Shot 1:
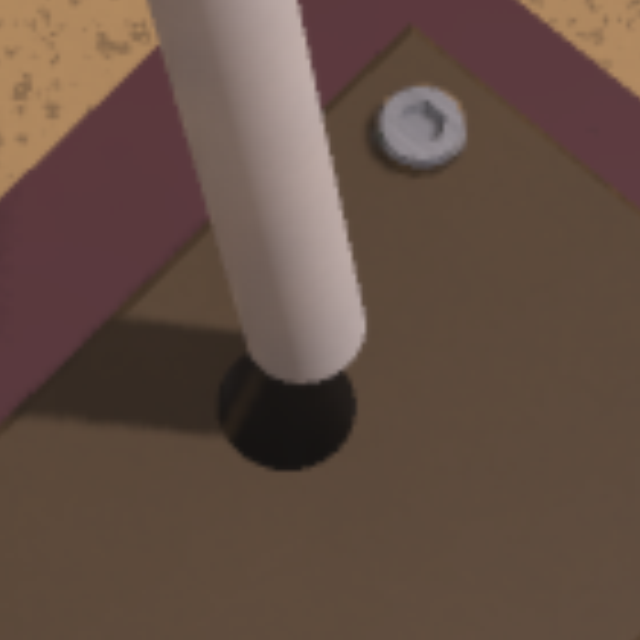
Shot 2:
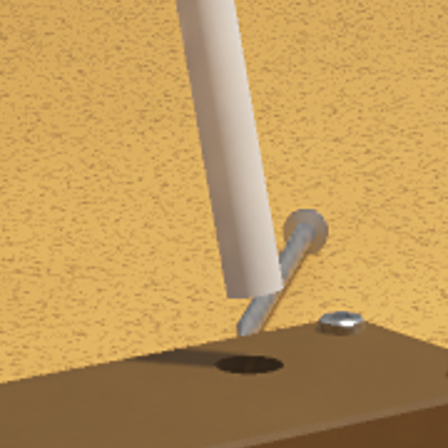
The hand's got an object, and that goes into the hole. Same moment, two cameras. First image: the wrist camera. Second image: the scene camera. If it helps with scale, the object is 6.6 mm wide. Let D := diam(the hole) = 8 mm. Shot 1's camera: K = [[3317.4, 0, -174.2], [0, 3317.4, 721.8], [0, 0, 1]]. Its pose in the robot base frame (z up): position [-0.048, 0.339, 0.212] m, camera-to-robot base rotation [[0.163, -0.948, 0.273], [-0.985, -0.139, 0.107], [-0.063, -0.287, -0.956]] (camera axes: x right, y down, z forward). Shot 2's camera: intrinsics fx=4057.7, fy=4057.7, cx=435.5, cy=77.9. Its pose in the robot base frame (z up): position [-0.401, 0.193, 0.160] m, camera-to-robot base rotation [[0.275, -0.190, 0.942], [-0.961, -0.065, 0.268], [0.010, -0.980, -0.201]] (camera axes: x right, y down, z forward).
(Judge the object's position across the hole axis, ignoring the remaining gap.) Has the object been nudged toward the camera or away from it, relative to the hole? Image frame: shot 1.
Away from it
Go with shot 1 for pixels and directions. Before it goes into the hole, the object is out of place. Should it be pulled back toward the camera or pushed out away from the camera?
Pulled back
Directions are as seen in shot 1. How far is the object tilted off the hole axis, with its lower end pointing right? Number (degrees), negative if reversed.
11
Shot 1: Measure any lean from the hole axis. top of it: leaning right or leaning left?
left
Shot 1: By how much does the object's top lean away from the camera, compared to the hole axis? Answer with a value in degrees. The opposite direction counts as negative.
1
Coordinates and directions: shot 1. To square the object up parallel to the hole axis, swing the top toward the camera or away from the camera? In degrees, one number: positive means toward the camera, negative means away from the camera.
1
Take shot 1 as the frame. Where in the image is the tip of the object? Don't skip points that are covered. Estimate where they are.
(305, 328)
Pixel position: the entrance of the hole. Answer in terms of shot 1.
(286, 406)
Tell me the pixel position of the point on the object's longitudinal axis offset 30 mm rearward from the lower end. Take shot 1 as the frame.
(233, 45)
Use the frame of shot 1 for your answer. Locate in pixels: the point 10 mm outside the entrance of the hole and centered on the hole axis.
(298, 336)
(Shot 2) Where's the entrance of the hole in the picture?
(249, 364)
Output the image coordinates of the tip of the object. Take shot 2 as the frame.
(255, 292)
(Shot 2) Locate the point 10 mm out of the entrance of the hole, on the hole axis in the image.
(249, 280)
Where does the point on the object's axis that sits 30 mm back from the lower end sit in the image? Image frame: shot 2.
(210, 35)
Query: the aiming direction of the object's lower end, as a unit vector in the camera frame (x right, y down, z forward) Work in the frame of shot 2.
[0.16, 0.98, 0.12]
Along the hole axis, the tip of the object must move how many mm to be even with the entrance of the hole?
8.3 mm
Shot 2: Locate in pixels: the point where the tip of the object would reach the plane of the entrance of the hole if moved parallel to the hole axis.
(255, 362)
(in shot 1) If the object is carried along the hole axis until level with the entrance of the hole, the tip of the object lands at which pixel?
(294, 386)
